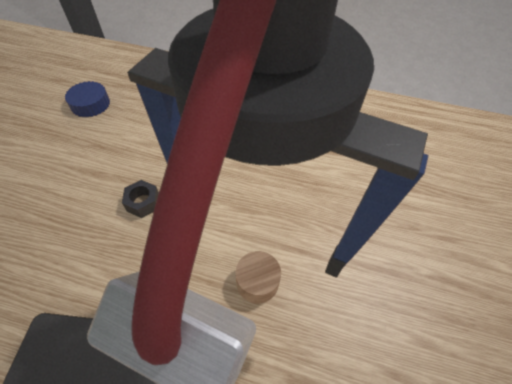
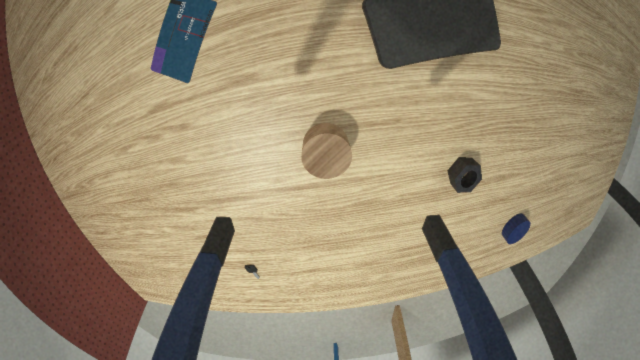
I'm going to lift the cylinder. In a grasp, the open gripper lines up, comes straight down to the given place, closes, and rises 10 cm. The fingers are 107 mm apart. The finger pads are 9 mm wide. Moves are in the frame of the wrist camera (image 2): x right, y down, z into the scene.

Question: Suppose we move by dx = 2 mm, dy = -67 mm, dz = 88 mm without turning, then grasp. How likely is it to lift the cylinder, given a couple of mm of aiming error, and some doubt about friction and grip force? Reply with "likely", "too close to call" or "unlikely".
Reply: too close to call

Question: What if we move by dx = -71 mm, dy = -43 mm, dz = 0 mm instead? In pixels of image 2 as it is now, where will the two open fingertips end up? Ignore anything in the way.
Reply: (140, 151) and (298, 144)

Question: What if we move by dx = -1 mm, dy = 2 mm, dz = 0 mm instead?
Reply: (232, 227) and (422, 225)

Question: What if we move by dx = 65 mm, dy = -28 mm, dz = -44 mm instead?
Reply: (370, 167) and (552, 172)

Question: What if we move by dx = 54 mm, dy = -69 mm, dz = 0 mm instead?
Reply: (332, 97) and (489, 113)
